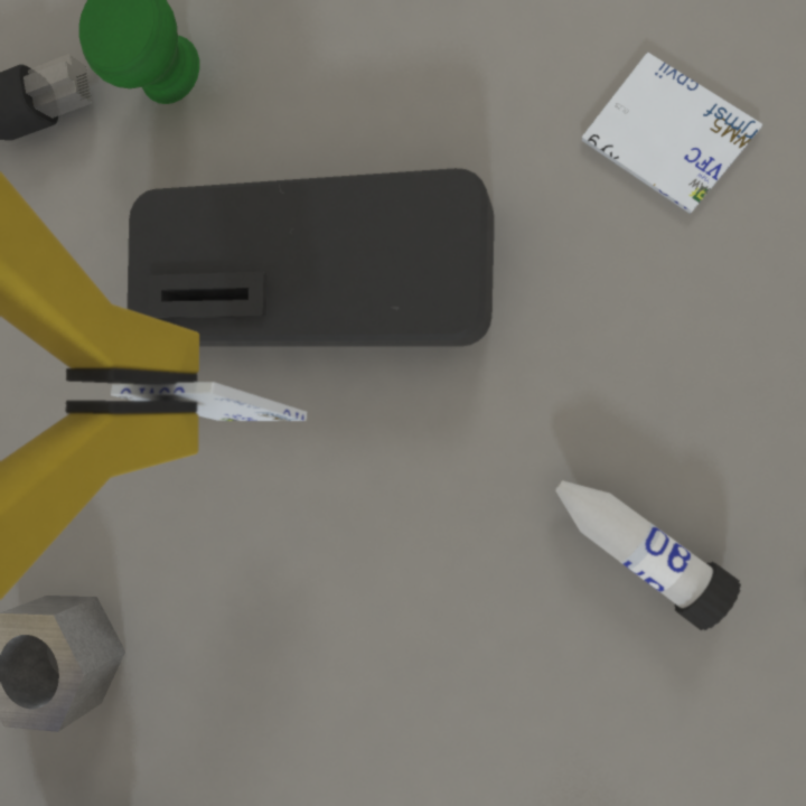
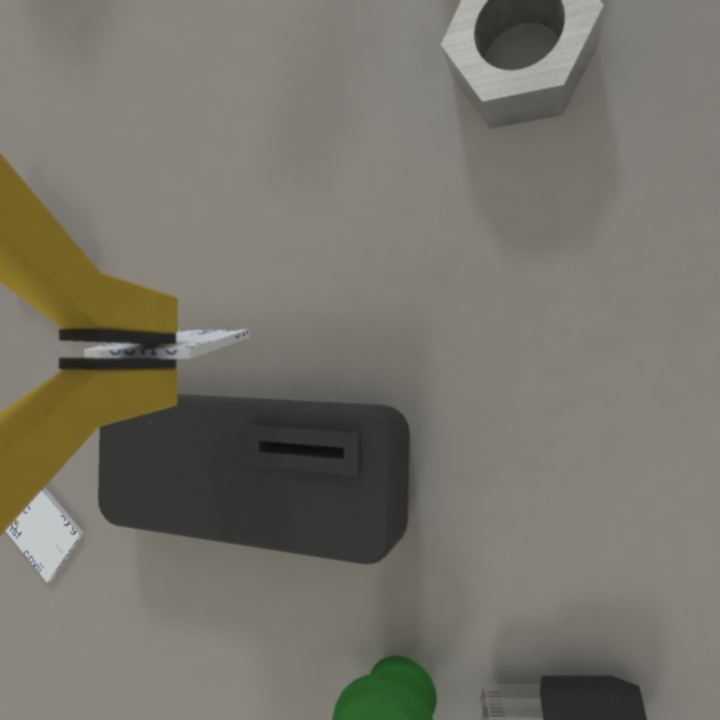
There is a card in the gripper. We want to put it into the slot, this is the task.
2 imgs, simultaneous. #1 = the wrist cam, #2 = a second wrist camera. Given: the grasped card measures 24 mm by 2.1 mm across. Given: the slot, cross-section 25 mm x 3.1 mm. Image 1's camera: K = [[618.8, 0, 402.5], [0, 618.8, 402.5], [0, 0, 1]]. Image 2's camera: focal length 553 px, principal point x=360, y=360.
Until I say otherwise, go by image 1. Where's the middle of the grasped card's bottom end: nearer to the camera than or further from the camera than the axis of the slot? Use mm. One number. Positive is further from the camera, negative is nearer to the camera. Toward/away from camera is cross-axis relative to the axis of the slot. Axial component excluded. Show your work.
Image 1: leading end at x=261, y=416, slot at x=204, y=294
Image 2: leading end at x=206, y=333, slot at x=300, y=449
Let g be the gap along the axis, d the offset away from image 1's camera, and s the offset downward in image 1
s ≈ 26.9 mm
In image 1 it looks -19.1 mm out along the axis: 0.55 g + 0.83 d - 0.12 s = -19.1
In image 2 it looks 13.7 mm out along the axis: 0.46 g - 0.78 d - 0.44 s = 13.7
Solving: g = 10.9 mm, d = -26.3 mm
Answer: -26.3

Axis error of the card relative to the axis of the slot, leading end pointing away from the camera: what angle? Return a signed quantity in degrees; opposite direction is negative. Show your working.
If it were straight, the card would be seen about 27° from end-on
It's seen about 36° from end-on
Its tail end leans 36 - 27 = 9° further from the camera, so its leading end points nearer to the camera
Answer: -9

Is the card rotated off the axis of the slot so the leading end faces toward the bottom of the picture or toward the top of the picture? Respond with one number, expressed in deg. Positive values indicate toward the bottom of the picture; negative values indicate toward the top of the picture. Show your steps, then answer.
Leading end at x=261, y=416
30 mm back along its center line: x=167, y=390
If it were straight, that would be at x=185, y=419
The difference has a component of 24.8 px toward the top of the picture
At about 5.42 px/mm, that's 24.8 / 5.42 = 4.6 mm
Its tail end leans asin(4.6 / 30) = 9° that way, so its leading end points toward the bottom of the picture
Answer: 9
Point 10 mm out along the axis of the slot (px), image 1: x=181, y=287
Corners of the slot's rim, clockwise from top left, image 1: x=161, y=289, x=248, y=287, x=248, y=299, x=161, y=301
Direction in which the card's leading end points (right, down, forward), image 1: [0.38, 0.18, 0.91]
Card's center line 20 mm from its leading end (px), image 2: x=166, y=345
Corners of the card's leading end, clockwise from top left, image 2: x=164, y=330, x=249, y=329, x=250, y=337, x=165, y=338
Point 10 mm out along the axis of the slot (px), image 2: x=282, y=455
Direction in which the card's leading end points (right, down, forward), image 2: [0.19, -0.17, 0.97]
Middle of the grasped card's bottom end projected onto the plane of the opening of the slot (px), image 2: x=230, y=335
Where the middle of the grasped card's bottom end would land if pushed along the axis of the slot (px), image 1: x=282, y=415

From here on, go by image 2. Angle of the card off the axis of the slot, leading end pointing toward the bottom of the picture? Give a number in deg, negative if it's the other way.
-11

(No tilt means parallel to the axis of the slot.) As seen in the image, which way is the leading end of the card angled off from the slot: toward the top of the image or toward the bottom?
top

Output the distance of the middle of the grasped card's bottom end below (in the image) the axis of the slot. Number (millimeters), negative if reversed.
-32.9

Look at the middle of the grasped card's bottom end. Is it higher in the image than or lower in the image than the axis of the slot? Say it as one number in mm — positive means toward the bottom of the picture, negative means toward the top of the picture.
-32.9
